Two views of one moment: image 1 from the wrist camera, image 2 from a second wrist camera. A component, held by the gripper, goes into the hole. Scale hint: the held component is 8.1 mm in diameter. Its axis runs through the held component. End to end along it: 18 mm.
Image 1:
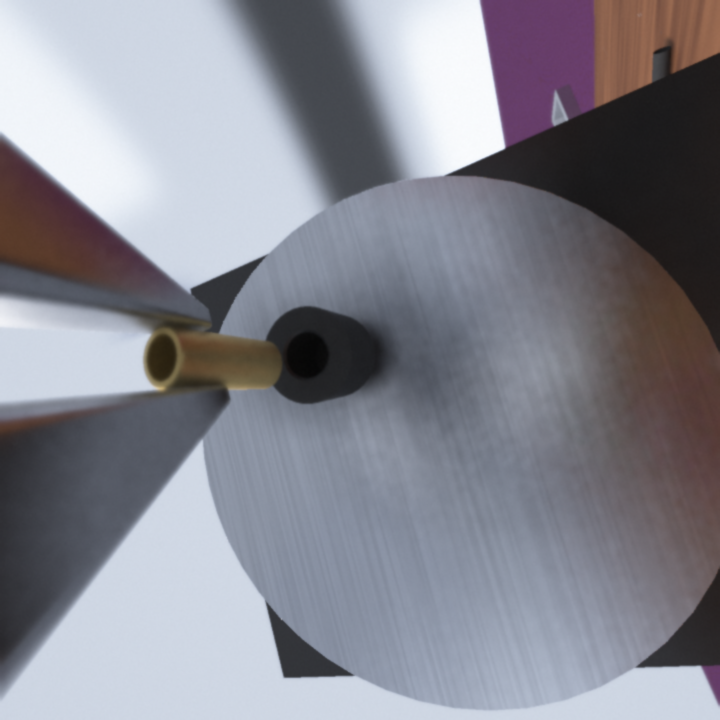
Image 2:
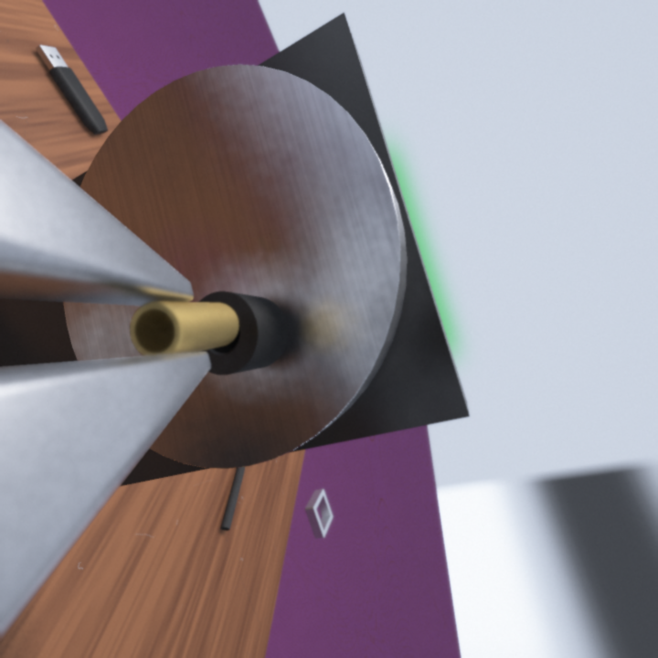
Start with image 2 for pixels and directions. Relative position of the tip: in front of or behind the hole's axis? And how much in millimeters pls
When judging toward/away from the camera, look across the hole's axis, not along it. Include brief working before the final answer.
Image 2: tip at (218, 324), hole at (221, 333)
Image 1: tip at (262, 364), hole at (305, 355)
Let g be the gap along the axis, d the offset away from image 2's camera, and s the offset downward in image 2
s ≈ -1.7 mm
In image 2 it looks 0.5 mm out along the axis: 0.59 g + 0.81 d + 0.01 s = 0.5
In image 1 it looks 7.0 mm out along the axis: 0.46 g - 0.89 d + 0.02 s = 7.0
Solving: g = 6.9 mm, d = -4.4 mm
Final answer: in front, 4.4 mm

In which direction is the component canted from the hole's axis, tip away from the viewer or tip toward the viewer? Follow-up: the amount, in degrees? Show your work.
Tip at (218, 324)
10 mm back along its center line: (188, 327)
If it were straight, that would be at (179, 323)
The difference has a component of 8.4 px toward the viewer
At about 5.06 px/mm, that's 8.4 / 5.06 = 1.7 mm
Its tail end leans asin(1.7 / 10) = 10° that way, so its tip points away from the viewer
Final answer: away, 10 deg
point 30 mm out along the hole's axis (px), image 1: (175, 351)
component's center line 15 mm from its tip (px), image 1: (184, 359)
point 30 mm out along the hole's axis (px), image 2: (78, 335)
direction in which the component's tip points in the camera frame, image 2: [0.17, -0.06, 0.98]
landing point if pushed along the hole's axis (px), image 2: (239, 325)
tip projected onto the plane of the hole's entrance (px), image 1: (284, 364)

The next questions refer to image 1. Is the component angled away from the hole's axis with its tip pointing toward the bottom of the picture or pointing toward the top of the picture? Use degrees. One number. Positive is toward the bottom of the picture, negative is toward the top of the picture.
3

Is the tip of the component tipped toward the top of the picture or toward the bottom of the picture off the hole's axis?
down

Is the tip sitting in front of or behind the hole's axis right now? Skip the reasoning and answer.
behind

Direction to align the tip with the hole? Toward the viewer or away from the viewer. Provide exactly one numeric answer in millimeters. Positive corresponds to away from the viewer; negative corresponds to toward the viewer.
-4.4
